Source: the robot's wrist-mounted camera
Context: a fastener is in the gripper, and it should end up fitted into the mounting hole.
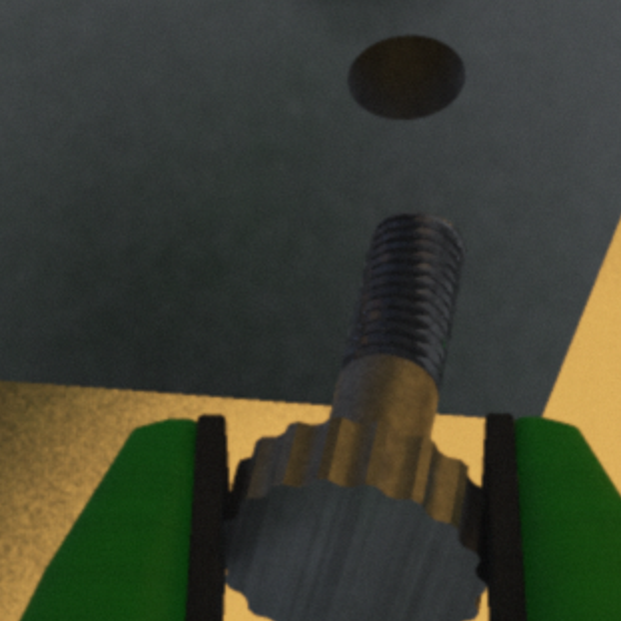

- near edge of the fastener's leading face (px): [416, 208]
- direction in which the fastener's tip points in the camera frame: [0.16, -0.60, 0.78]
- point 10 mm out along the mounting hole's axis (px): [420, 216]

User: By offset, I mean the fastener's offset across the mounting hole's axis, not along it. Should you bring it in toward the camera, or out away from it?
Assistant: In toward the camera

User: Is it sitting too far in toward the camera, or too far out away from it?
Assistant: Too far out away from it

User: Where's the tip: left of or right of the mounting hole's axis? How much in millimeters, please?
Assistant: 0 mm

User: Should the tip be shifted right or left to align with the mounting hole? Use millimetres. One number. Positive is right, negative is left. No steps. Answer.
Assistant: 0

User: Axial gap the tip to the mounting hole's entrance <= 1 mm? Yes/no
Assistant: no

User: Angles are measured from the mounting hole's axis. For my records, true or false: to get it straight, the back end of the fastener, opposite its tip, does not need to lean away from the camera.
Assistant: False

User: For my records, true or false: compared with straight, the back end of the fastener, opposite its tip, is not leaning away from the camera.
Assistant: True
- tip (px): [419, 243]
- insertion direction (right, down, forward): [-0.06, -0.66, 0.75]
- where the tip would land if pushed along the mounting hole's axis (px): [405, 99]
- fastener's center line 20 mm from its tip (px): [351, 560]
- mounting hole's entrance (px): [406, 78]
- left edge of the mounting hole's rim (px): [347, 84]

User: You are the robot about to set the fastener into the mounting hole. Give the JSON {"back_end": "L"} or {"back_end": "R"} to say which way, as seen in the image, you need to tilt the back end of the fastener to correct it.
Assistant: {"back_end": "R"}

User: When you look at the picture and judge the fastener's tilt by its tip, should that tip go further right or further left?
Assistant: The tip should go further left.
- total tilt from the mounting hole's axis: 13°
